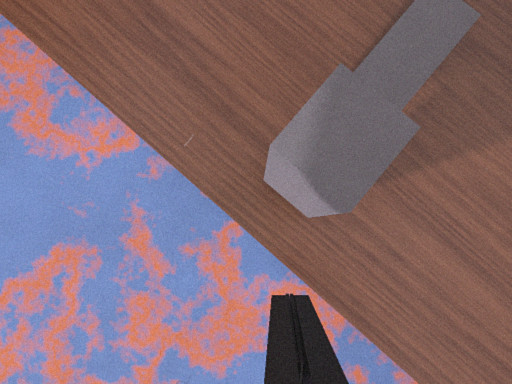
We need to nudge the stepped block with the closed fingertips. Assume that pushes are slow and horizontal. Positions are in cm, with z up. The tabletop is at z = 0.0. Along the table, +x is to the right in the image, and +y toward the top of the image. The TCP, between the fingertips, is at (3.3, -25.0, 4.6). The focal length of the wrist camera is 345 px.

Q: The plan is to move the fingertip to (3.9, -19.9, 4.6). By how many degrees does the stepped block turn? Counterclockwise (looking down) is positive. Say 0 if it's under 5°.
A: -12

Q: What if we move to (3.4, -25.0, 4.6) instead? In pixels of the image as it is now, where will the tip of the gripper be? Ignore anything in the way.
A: (291, 303)

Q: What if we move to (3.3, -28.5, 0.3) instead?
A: (279, 366)
